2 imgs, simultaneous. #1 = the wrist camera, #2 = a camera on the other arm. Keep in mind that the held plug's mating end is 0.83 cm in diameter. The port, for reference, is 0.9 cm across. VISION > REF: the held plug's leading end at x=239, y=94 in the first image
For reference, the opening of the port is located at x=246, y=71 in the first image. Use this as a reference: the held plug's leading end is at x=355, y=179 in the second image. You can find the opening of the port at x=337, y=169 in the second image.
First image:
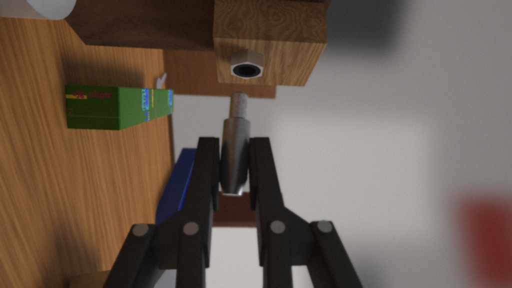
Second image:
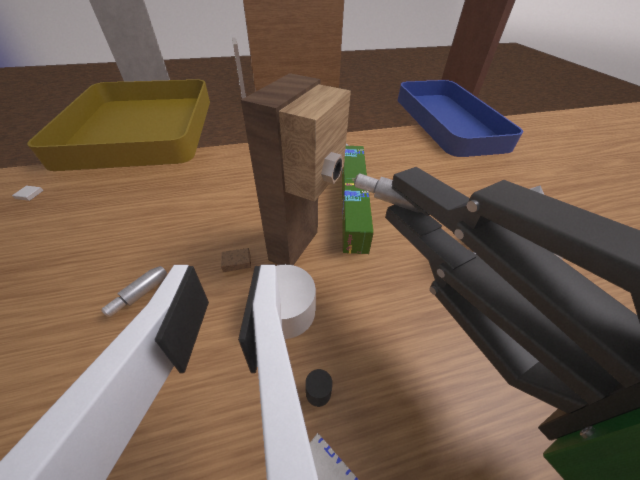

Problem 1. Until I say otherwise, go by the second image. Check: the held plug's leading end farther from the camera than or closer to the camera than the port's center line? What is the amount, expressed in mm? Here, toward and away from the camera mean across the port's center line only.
1.4 mm farther
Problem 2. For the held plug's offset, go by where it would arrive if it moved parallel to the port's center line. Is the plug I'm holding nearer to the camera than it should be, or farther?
It's farther than it should be.
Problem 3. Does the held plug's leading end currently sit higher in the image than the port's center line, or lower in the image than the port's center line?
lower
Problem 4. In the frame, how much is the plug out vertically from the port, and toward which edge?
2.8 mm, toward the bottom edge
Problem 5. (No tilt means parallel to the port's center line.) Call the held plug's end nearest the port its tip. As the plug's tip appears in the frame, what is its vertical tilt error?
Tip tilted up
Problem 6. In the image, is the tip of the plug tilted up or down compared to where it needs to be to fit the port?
up
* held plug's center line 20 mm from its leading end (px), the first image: x=236, y=134
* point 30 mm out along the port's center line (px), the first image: x=245, y=130
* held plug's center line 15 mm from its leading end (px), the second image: x=379, y=187
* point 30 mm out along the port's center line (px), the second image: x=385, y=183
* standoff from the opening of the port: 12.3 mm
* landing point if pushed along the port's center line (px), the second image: x=336, y=174
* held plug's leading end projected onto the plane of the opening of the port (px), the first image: x=240, y=70
